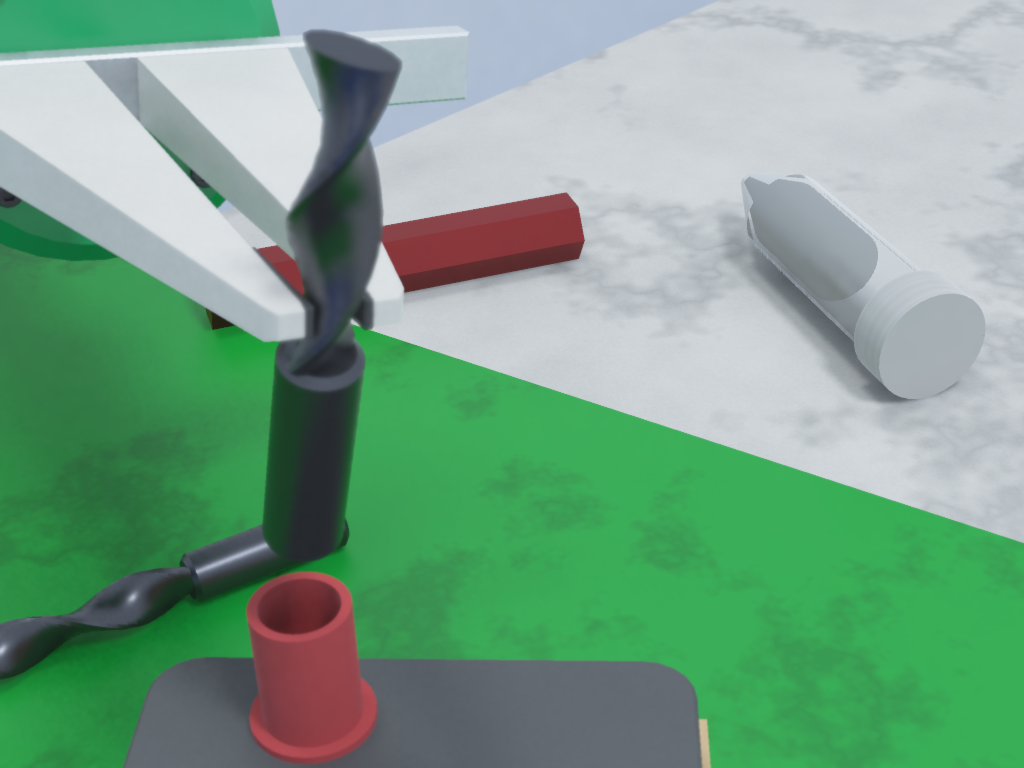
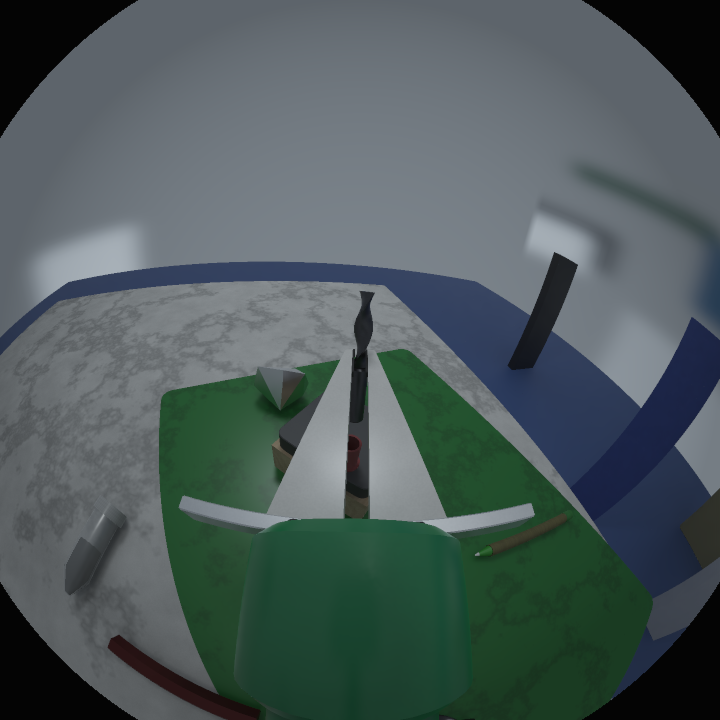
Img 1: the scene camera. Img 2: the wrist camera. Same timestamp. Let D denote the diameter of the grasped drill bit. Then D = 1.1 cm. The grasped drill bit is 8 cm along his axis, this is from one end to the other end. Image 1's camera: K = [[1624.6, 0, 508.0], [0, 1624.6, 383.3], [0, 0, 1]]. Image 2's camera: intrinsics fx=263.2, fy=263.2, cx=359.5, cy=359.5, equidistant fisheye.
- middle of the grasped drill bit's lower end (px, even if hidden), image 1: (302, 534)
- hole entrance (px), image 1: (299, 606)
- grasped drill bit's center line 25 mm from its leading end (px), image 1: (314, 412)
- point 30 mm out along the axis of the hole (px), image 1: (276, 437)
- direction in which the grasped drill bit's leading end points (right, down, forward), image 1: [-0.15, 0.68, 0.72]
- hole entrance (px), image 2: (350, 443)
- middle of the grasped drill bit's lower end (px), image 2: (354, 419)
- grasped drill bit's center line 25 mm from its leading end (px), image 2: (358, 383)
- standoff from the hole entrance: 17.3 mm
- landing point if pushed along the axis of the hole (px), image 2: (350, 436)
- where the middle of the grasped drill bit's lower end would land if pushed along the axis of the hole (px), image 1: (314, 629)
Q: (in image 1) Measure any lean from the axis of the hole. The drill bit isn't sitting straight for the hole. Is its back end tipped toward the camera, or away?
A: Toward
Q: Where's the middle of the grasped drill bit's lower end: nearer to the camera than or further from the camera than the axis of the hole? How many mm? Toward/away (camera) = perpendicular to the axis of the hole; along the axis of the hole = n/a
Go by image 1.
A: 5.6 mm nearer
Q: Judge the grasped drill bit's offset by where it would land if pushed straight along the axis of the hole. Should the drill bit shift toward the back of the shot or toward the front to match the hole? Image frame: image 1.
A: Toward the back
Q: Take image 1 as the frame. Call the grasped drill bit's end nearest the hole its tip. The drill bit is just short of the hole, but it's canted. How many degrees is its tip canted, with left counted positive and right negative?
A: +8°
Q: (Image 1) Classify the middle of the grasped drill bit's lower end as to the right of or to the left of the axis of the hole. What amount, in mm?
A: 1.7 mm right
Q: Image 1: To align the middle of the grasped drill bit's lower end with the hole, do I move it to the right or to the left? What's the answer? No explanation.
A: left
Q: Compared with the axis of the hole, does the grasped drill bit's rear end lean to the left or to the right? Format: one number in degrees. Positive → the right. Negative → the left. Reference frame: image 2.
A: -6
